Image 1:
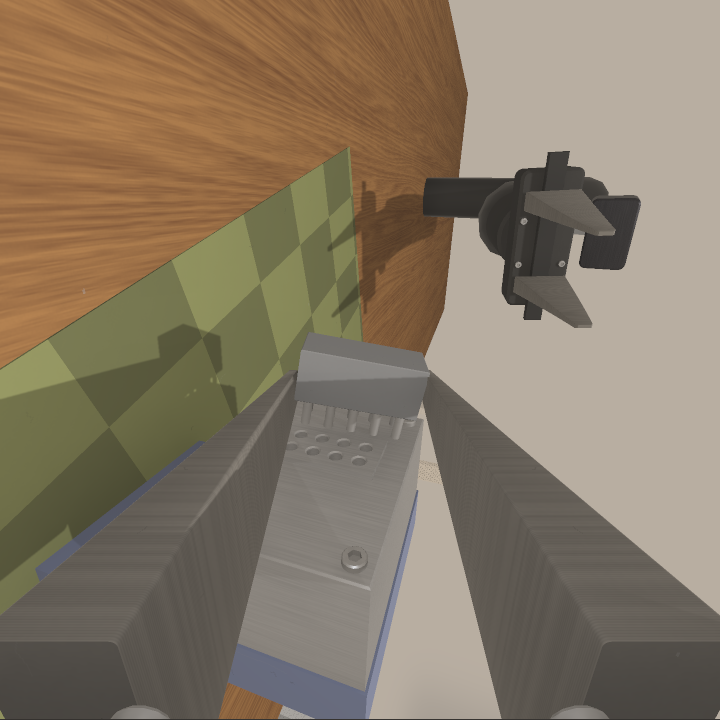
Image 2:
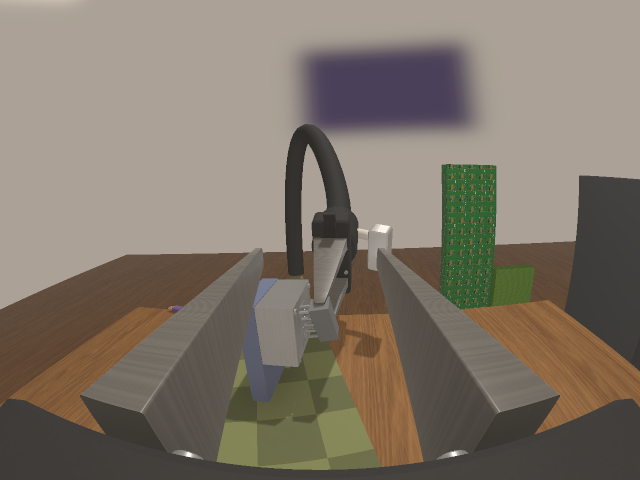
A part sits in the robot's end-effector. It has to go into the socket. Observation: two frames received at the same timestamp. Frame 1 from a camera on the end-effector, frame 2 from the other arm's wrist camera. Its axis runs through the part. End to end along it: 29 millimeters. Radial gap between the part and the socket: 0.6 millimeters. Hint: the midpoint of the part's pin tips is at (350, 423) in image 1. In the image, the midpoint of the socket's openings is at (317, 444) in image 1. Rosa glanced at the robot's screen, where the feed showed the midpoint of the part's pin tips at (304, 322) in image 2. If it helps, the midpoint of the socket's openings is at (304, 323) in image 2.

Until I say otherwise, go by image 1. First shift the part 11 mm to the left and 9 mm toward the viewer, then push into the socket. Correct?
No. Tilt the part's back end 9° to the left and 3° away from the viewer, pivoting on its leading end. Roll it 17° clockwise, as seen from its back end. Then make that move, and slide it straight in.
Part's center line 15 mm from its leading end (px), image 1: (358, 386)
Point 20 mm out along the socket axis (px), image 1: (317, 391)
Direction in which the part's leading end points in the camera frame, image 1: [-0.19, 0.90, 0.39]
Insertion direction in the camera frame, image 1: [-0.03, 0.93, 0.36]
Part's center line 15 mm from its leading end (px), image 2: (319, 320)
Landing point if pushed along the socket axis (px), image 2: (301, 322)
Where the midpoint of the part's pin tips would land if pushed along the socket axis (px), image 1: (350, 430)

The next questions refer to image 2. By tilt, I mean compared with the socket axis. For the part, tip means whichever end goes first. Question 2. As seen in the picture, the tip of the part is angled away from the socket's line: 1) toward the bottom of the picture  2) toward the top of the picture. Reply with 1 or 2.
1

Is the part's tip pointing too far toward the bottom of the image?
Yes

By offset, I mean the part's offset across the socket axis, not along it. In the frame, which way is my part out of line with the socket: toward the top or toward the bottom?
top

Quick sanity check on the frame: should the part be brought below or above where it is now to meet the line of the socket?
Below
